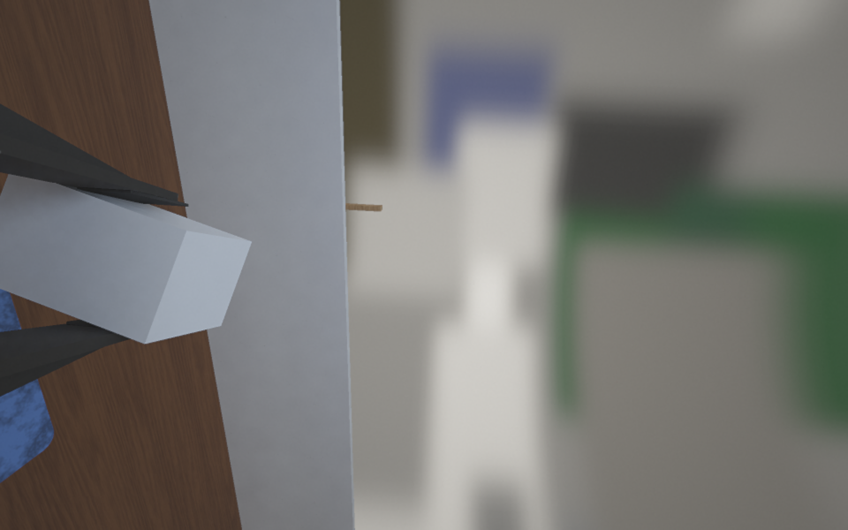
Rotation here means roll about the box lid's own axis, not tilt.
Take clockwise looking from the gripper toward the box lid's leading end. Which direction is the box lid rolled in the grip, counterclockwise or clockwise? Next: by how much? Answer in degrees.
clockwise, 16 deg
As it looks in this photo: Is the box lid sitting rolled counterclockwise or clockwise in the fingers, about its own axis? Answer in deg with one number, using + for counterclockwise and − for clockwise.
-16
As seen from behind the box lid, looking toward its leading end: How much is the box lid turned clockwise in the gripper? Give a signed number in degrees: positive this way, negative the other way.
+16
